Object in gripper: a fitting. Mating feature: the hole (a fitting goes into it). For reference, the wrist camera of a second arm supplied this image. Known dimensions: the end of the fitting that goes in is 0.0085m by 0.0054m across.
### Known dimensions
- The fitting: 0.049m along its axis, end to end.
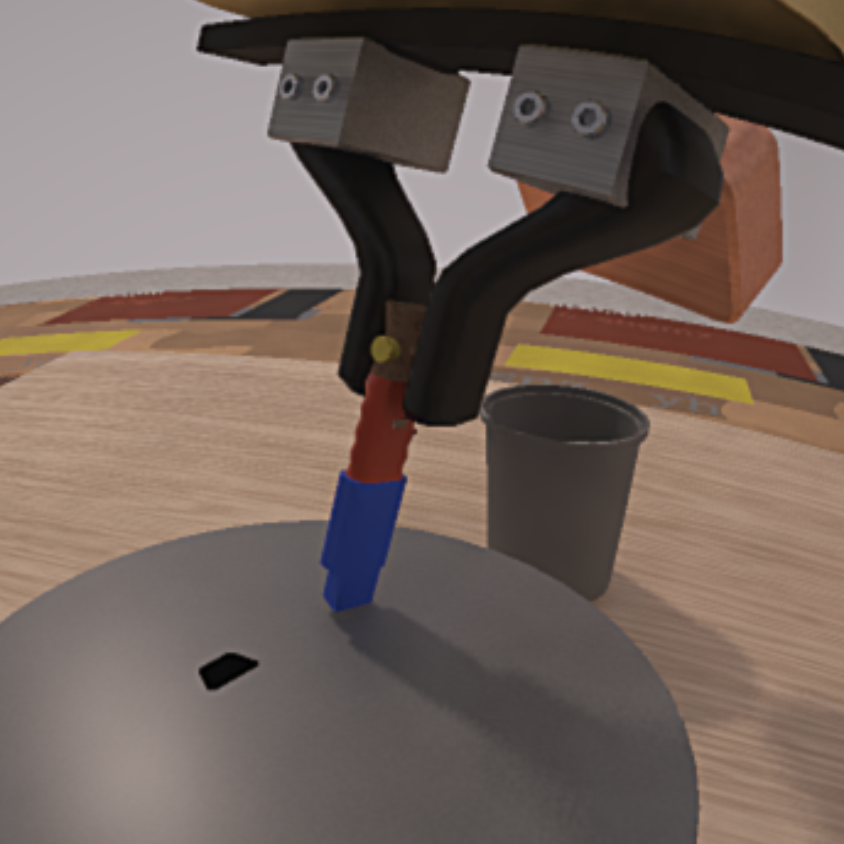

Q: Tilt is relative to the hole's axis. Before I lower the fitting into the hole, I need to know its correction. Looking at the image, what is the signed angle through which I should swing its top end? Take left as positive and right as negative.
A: 15°
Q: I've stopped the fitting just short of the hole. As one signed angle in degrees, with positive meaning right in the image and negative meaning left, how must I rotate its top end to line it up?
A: -15°
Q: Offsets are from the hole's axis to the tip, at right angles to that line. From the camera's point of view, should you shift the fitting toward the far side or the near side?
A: The near side
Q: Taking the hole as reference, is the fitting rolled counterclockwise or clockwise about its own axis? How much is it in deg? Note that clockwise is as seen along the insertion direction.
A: clockwise, 1°
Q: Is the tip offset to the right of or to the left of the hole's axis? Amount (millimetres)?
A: right, 20.0 mm
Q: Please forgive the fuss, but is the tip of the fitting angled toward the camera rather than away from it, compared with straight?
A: Yes
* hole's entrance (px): [225, 669]
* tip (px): [344, 600]
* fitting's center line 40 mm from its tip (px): [401, 365]
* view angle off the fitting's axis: 61°
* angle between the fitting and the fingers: 0°
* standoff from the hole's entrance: 1.3 mm
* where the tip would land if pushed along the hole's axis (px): [344, 606]
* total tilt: 15°
